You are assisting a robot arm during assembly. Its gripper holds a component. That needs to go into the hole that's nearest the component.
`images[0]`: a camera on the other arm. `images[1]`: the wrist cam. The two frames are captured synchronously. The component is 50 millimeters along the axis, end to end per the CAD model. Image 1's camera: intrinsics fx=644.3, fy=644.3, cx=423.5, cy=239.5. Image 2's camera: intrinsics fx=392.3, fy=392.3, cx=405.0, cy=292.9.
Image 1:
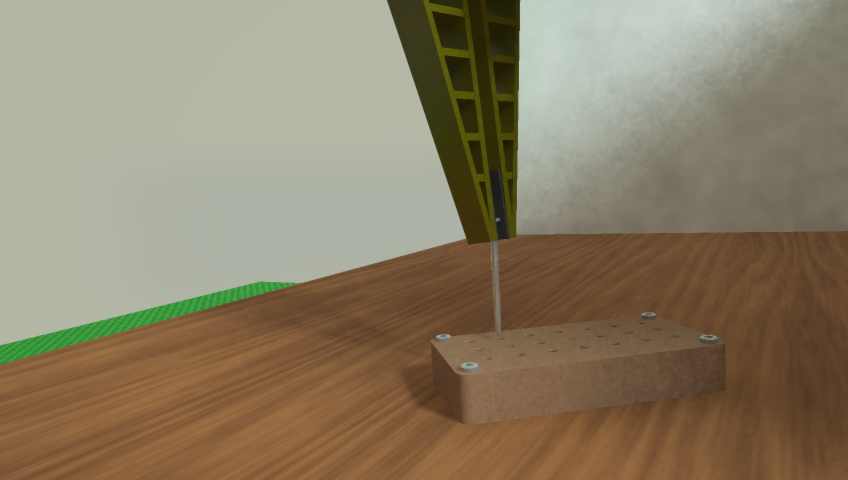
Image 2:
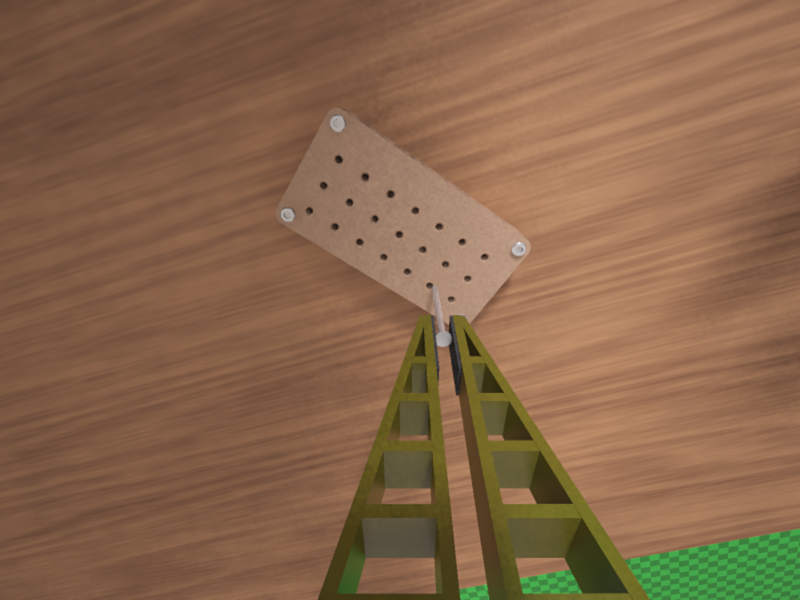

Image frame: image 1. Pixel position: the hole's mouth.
(499, 338)

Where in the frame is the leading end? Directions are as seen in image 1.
(498, 336)

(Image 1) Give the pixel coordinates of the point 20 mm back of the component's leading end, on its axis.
(496, 290)

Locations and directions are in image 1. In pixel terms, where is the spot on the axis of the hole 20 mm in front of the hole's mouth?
(497, 292)

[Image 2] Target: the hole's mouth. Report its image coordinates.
(429, 286)

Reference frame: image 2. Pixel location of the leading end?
(433, 285)

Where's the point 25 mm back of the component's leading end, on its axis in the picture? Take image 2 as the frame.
(437, 308)

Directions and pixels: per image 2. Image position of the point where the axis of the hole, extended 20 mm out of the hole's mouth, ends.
(432, 304)

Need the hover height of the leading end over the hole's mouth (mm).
1.2

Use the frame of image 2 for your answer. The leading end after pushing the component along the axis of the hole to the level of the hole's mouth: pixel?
(433, 284)

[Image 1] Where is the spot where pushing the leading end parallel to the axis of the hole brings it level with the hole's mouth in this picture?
(498, 339)

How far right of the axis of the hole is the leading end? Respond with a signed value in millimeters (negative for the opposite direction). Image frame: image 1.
-0.5

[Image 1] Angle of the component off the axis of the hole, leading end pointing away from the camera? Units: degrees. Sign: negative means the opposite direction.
0.0

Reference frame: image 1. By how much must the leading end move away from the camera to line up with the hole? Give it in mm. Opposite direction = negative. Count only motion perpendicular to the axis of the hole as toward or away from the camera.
2.2

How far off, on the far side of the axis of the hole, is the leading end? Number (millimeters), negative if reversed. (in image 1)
-2.2
